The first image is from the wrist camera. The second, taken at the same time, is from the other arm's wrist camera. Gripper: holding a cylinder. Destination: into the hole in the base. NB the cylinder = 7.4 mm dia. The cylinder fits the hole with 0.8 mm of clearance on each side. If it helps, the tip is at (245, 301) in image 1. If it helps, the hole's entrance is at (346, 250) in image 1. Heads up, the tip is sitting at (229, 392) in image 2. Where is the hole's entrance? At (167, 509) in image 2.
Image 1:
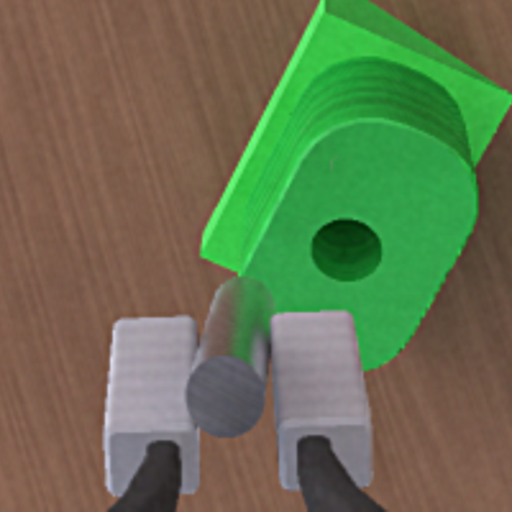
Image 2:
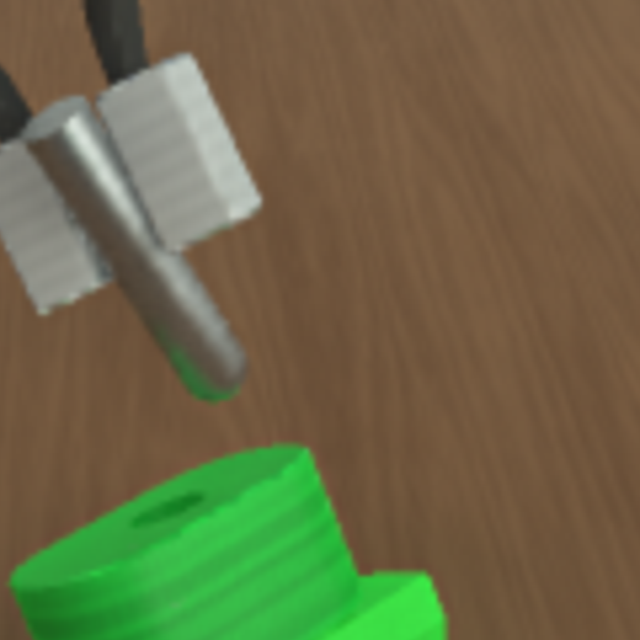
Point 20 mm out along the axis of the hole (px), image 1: (349, 353)
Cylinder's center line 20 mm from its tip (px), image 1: (235, 349)
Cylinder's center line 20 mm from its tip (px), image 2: (133, 243)
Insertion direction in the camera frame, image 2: [0.37, 0.91, 0.19]
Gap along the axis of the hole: 10.2 mm
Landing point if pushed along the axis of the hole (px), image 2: (265, 481)
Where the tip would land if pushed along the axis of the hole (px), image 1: (249, 252)

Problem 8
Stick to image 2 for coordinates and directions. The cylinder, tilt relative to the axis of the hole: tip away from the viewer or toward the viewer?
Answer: Away

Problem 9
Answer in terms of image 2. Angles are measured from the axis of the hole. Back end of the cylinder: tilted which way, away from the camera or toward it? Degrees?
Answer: Toward the camera, 18°

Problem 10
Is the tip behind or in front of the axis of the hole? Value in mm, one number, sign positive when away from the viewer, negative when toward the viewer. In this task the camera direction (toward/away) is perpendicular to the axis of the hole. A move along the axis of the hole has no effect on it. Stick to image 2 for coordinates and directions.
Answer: -5.4

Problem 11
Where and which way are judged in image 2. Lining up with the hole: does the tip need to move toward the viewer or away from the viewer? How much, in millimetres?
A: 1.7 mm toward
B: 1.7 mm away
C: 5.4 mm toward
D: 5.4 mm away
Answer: D
